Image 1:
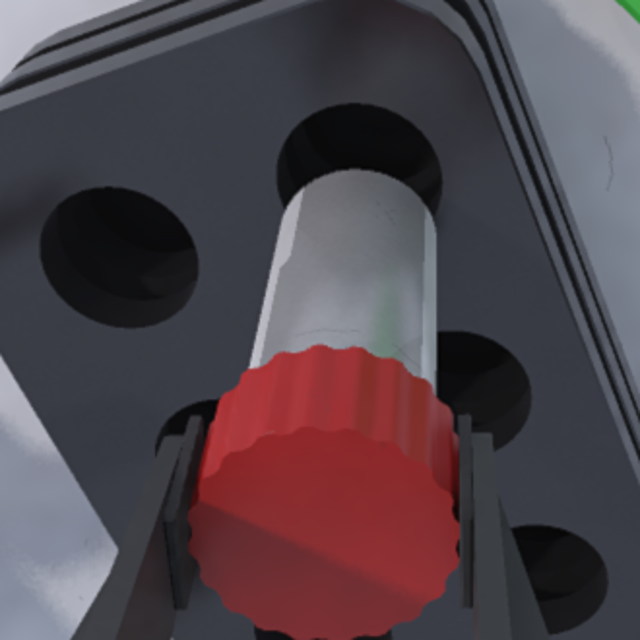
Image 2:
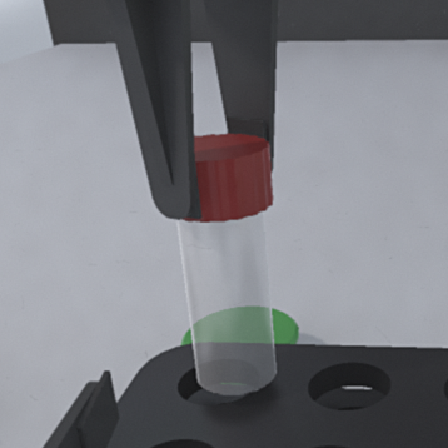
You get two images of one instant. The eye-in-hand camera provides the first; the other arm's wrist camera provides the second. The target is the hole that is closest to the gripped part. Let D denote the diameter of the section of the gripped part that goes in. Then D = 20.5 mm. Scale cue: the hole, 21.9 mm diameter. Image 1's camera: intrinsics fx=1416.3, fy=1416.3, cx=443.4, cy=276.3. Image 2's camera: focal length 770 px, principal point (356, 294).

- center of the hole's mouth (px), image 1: (359, 181)
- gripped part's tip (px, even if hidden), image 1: (358, 237)
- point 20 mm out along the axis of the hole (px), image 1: (340, 252)
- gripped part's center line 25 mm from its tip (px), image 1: (347, 337)
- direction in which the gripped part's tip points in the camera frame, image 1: [0.00, -0.48, 0.88]
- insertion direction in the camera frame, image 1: [0.06, -0.48, 0.88]
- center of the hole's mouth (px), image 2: (218, 381)
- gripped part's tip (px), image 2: (237, 376)
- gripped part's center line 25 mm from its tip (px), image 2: (228, 290)
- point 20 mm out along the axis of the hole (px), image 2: (207, 316)
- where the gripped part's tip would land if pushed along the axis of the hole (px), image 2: (239, 386)
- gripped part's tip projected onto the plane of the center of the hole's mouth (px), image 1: (361, 226)
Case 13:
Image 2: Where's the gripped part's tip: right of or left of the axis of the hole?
right
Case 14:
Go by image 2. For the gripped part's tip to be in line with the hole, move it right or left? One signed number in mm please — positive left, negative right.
5.0
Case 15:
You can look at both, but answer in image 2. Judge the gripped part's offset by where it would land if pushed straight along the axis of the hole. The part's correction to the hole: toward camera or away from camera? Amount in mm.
Away from camera, 4.4 mm.
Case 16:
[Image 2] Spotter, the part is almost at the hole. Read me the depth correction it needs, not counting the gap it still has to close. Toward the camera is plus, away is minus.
-4.4 mm
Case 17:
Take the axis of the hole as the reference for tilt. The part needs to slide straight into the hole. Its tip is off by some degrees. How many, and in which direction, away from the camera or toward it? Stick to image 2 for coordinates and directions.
2 degrees, toward the camera.
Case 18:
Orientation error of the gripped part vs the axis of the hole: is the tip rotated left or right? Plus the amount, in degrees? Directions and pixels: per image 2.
2 degrees left
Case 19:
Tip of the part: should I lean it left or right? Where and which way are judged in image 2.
Right.
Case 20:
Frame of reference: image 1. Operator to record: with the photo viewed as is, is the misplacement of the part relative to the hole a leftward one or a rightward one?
Rightward
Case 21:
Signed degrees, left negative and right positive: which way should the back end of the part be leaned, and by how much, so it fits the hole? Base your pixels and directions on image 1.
-3°
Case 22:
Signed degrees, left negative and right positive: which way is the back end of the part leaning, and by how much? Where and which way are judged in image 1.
+3°
